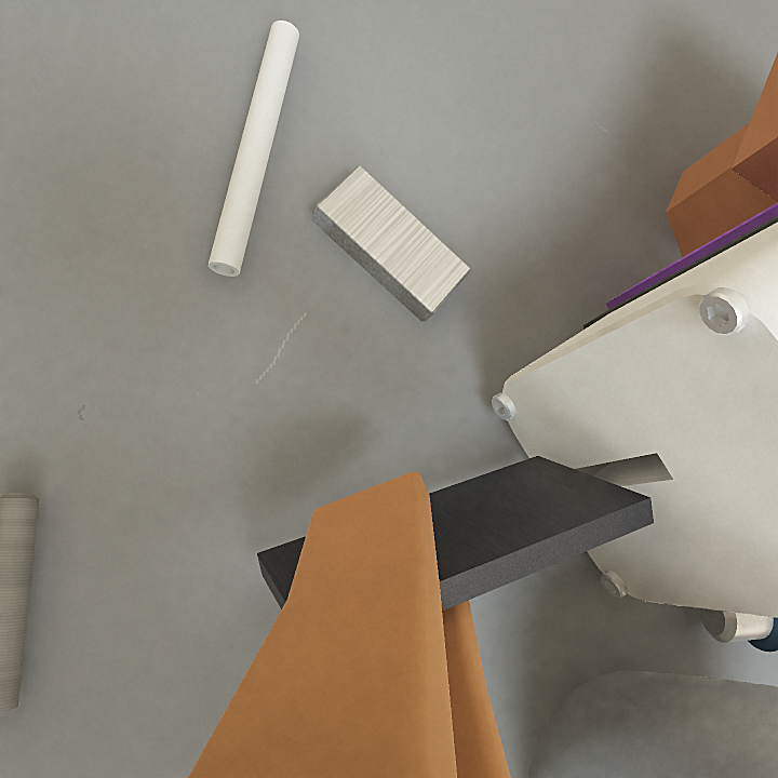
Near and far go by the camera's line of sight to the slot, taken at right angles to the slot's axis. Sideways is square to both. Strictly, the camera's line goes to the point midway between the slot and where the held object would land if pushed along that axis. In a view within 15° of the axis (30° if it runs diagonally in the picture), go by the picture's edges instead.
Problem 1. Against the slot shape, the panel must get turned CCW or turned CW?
CCW
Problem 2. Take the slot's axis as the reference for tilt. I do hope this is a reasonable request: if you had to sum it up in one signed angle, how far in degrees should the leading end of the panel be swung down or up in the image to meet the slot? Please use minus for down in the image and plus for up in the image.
+13°
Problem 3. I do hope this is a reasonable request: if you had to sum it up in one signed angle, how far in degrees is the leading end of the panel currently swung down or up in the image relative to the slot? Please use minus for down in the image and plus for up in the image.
-13°
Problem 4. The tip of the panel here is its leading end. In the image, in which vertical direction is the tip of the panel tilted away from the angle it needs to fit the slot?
Down
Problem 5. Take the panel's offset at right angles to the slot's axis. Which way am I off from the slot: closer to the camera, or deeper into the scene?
Deeper into the scene.
